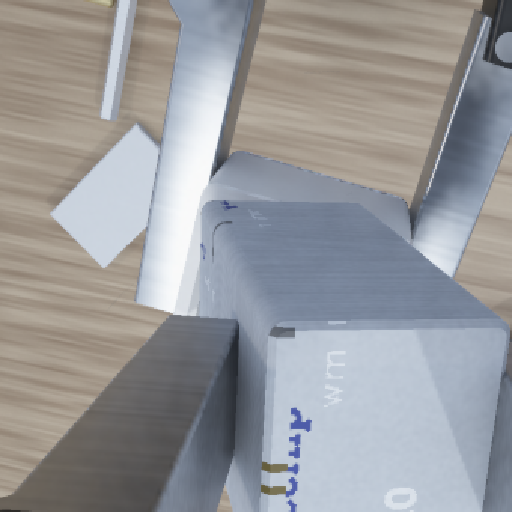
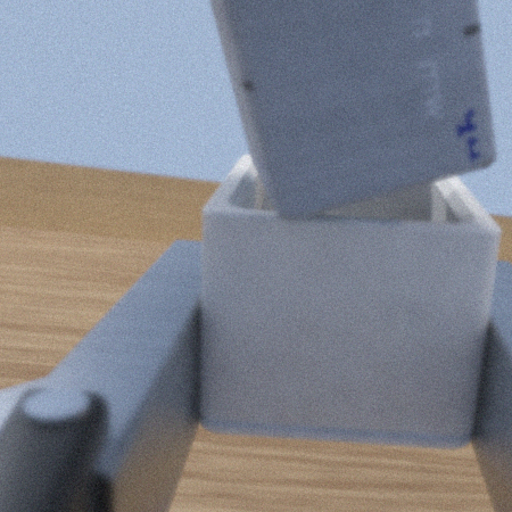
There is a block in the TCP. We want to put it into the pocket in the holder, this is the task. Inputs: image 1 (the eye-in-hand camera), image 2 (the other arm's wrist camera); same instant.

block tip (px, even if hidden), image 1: (279, 300)
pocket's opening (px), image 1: (278, 328)
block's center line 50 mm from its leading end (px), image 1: (367, 441)
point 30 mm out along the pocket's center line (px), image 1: (254, 408)
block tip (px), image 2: (359, 163)
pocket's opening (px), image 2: (349, 184)
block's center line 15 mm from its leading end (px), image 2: (335, 42)
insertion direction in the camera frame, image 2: [-0.06, 0.95, 0.32]
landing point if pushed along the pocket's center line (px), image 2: (356, 194)
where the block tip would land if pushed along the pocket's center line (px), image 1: (282, 292)

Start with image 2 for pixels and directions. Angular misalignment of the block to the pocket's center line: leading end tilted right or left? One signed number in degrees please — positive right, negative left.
16

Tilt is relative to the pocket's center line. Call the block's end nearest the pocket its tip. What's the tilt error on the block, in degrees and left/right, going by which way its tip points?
16° right

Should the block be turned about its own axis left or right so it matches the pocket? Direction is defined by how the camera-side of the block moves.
left

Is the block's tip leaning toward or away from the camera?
It's leaning away from the camera.

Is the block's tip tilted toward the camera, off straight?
No.

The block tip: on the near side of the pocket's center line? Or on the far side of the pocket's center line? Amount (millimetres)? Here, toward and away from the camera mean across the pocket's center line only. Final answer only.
near side, 6.0 mm

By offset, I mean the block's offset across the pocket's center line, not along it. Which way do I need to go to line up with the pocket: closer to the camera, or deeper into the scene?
Deeper into the scene.

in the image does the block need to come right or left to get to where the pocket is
left

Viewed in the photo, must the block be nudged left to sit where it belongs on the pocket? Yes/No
Yes

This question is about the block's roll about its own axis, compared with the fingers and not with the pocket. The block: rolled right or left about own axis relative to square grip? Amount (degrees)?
0°

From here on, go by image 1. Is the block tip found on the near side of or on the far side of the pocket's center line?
near side

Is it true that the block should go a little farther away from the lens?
Yes
